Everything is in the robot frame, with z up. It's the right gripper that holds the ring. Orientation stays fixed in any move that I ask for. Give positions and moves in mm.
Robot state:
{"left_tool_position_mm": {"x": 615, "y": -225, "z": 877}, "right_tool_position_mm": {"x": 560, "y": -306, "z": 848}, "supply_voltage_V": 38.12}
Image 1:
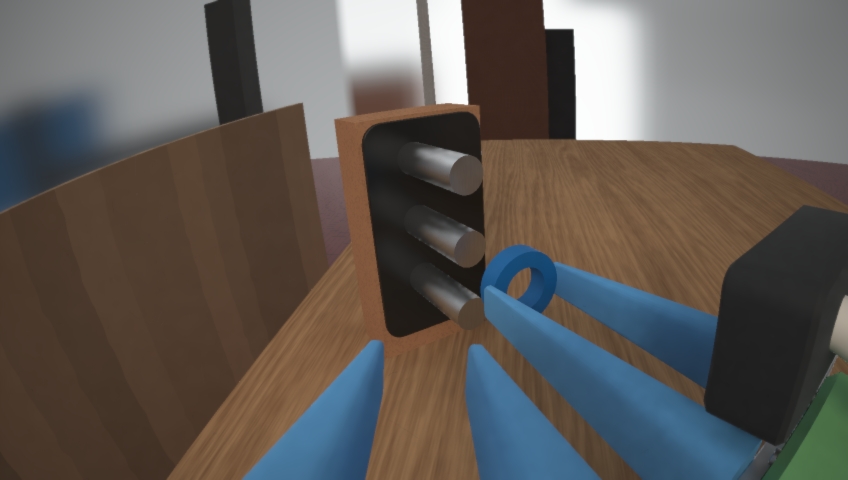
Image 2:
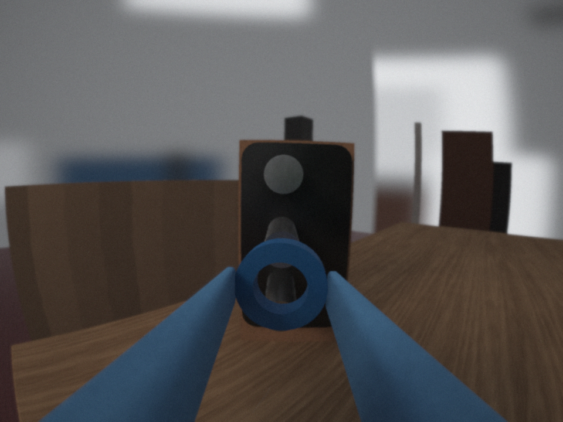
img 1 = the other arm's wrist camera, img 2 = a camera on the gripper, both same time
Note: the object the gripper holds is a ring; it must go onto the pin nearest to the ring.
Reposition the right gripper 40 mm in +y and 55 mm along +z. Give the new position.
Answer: {"x": 560, "y": -266, "z": 903}
